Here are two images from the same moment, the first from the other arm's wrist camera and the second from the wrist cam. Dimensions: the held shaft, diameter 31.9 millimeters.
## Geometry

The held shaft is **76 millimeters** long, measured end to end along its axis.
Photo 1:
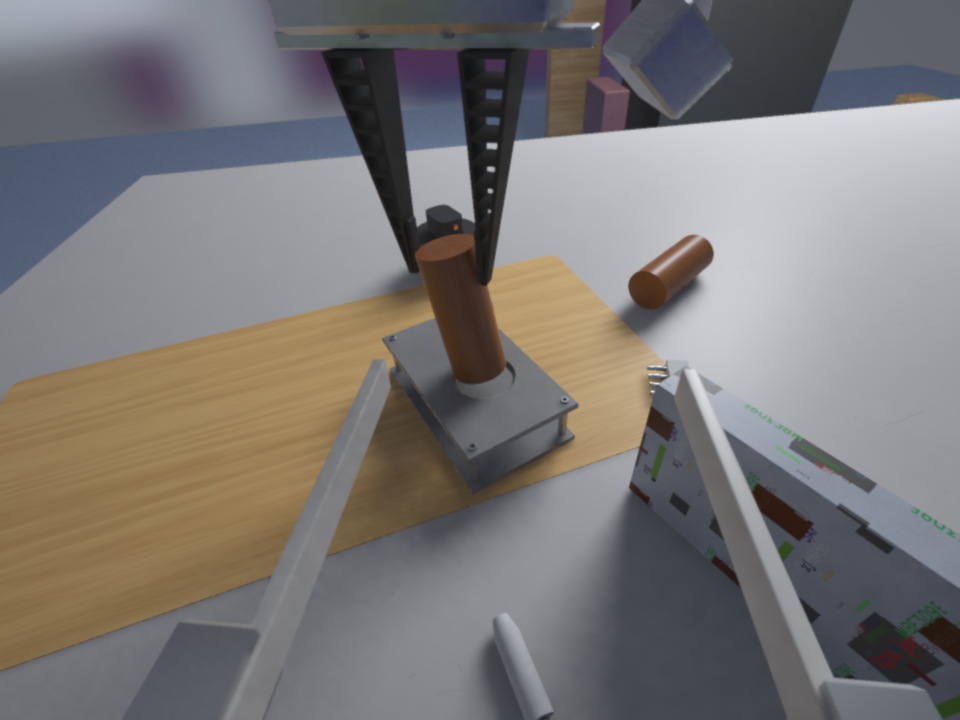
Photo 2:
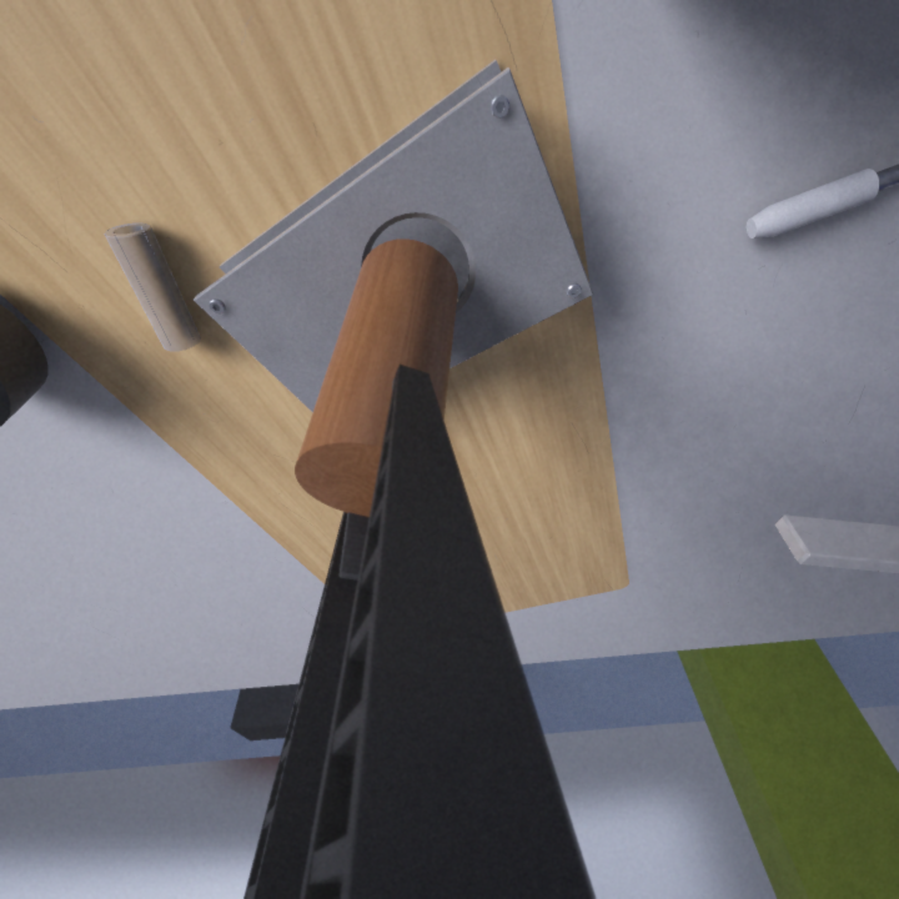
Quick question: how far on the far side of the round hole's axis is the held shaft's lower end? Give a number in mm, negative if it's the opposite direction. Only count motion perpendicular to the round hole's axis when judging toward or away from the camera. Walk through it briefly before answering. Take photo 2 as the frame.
Photo 2: tip at [409, 286], round hole at [419, 274]
Photo 1: tip at [479, 367], round hole at [483, 375]
Let g be the gap along the axis, d the offset away from photo 2's camera, and s the offset to the right in photo 2
s ≈ -3.1 mm
In photo 2 it looks 3.7 mm out along the axis: 0.39 g + 0.92 d + 0.02 s = 3.7
In photo 1 it looks 5.1 mm out along the axis: 0.73 g + 0.08 d - 0.68 s = 5.1
Solving: g = 3.8 mm, d = 2.5 mm
So: 2.5
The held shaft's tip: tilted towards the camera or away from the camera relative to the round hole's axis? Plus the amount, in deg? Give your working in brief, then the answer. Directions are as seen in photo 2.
If it were straight, the held shaft would be seen about 24° from end-on
It's seen about 35° from end-on
Its tail end leans 35 - 24 = 11° away from the camera, so its tip points towards the camera
So: Towards, 11°
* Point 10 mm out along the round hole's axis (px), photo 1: [483, 363]
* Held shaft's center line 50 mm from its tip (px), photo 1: [458, 292]
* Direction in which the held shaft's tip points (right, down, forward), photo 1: [0.23, 0.80, 0.55]
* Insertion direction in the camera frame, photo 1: [0.06, 0.75, 0.66]
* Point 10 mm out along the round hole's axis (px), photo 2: [419, 287]
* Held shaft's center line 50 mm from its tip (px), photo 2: [384, 400]
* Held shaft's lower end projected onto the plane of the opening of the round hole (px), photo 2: [409, 281]
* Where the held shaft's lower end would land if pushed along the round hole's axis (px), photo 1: [480, 372]
